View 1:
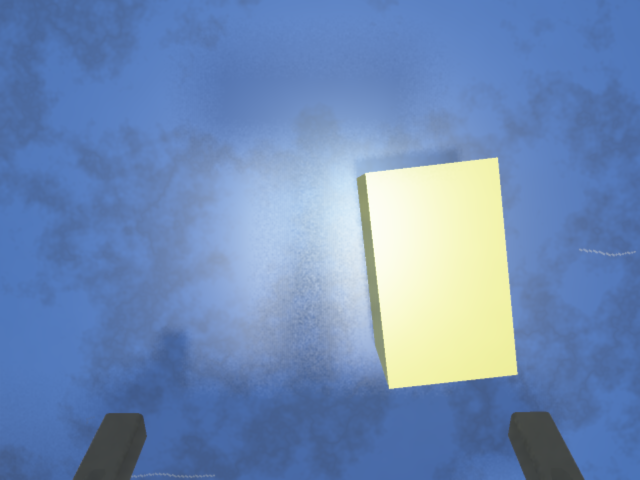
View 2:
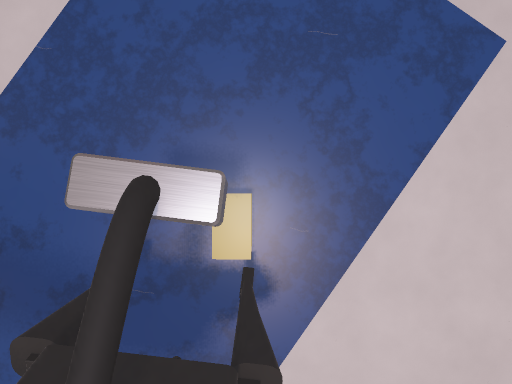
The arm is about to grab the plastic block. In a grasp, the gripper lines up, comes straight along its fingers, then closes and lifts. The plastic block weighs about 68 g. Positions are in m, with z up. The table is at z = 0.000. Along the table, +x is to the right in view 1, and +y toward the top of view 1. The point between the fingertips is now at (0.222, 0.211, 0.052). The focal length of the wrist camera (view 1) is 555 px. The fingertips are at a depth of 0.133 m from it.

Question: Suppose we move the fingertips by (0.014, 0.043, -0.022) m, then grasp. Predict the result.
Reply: It's held firmly, and lifts cleanly.

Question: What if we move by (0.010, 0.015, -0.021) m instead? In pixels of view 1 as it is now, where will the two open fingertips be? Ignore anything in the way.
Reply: (204, 340) and (520, 338)
